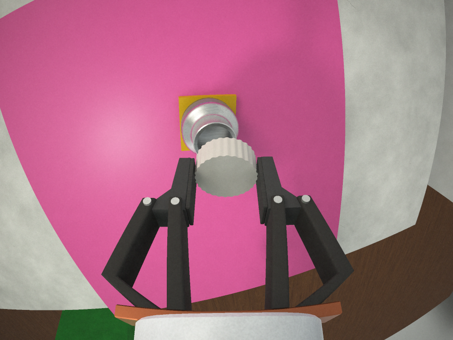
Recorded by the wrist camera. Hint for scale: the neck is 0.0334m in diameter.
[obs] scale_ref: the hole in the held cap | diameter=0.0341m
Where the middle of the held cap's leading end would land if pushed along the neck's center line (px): (218, 140)
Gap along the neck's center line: 31.6 mm
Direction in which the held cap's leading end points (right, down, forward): [-0.01, -0.74, 0.68]
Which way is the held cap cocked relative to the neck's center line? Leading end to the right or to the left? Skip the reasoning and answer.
Right
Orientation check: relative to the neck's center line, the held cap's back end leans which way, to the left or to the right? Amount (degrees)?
15 deg left
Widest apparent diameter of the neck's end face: 42 px
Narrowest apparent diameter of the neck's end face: 38 px
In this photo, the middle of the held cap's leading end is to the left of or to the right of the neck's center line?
Right
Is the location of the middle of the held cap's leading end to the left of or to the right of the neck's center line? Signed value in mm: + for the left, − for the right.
-2.5
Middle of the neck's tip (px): (215, 143)
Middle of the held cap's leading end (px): (225, 160)
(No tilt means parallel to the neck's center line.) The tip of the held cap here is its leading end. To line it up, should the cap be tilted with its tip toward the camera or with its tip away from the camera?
Tilt it 14° with its tip away from the camera.
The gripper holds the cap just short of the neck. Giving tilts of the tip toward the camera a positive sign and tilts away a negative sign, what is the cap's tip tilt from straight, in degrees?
+14°
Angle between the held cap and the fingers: 0 deg
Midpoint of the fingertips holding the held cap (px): (226, 167)
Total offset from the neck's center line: 2.7 mm
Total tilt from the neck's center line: 20 deg
